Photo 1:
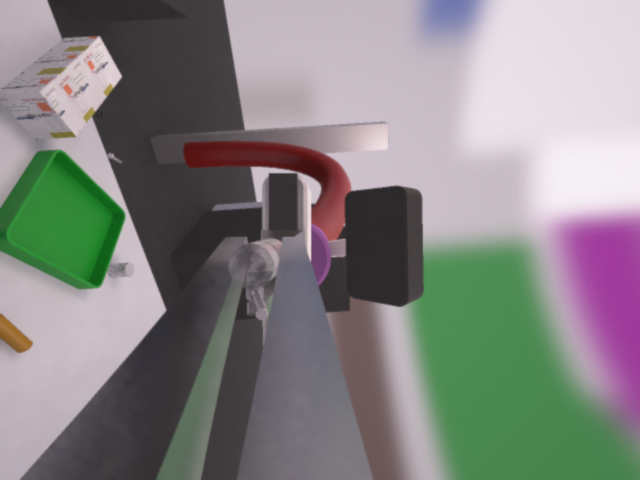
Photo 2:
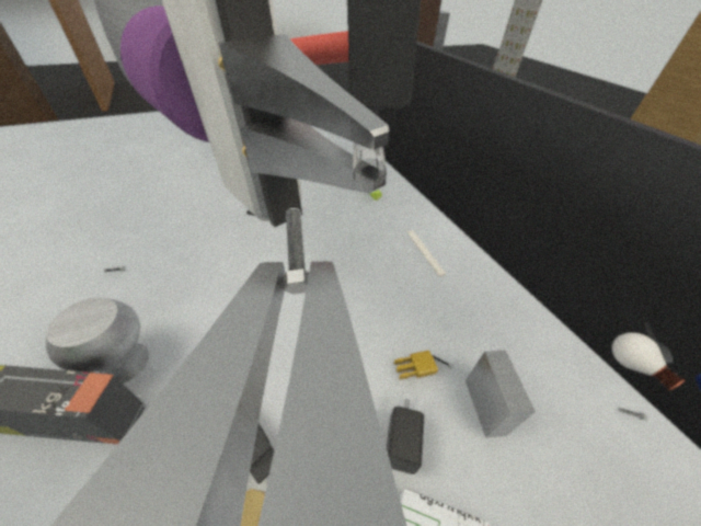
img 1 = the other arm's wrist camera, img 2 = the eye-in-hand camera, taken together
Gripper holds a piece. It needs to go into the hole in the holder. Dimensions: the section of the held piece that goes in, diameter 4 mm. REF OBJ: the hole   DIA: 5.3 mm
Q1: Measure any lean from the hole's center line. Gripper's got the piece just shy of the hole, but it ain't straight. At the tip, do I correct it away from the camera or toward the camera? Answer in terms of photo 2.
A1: Away

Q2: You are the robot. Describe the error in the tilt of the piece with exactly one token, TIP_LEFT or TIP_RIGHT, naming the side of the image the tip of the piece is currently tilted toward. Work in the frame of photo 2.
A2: TIP_LEFT

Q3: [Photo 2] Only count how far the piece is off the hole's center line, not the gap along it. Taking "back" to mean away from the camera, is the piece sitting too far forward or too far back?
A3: too far back

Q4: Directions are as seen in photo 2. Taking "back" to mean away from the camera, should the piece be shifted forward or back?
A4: forward

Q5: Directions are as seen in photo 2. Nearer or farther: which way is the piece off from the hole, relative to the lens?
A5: Farther

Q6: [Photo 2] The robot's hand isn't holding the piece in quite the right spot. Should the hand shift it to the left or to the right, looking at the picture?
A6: It should shift it to the right.

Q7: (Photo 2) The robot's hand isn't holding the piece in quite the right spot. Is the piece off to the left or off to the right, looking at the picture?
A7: It's off to the left.
